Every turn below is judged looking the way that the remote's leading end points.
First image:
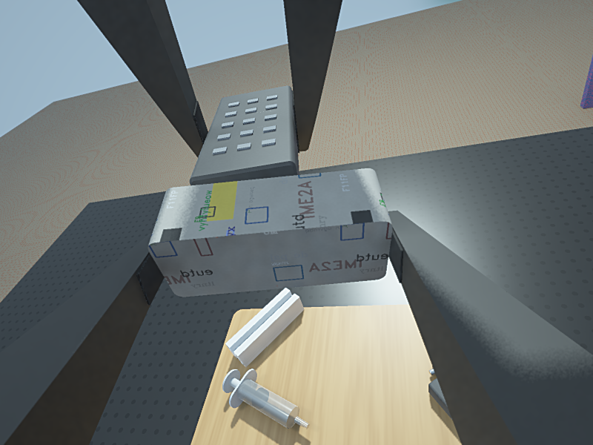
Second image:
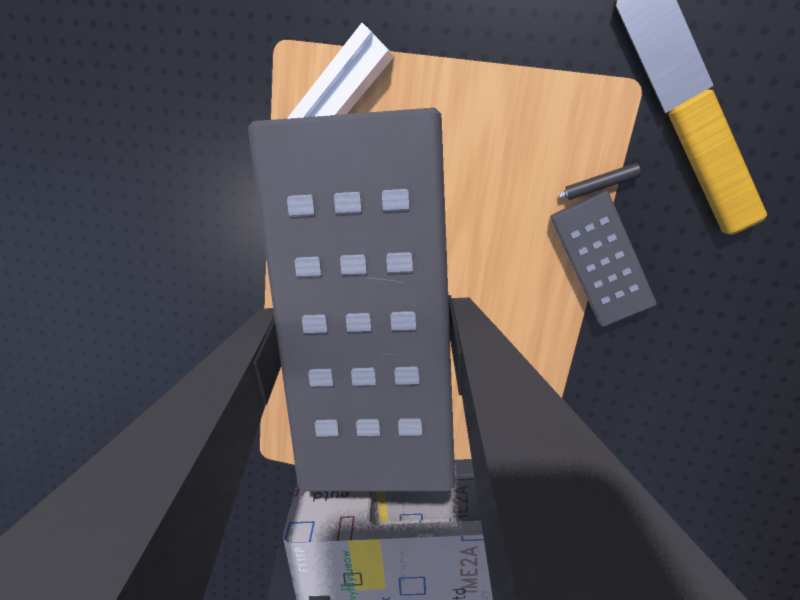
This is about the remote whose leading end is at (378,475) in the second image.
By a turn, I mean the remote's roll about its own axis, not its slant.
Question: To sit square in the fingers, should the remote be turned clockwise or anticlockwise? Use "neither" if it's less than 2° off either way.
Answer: Anticlockwise

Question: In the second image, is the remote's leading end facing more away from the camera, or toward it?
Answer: Away

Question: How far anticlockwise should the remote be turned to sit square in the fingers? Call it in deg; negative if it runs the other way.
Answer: 4
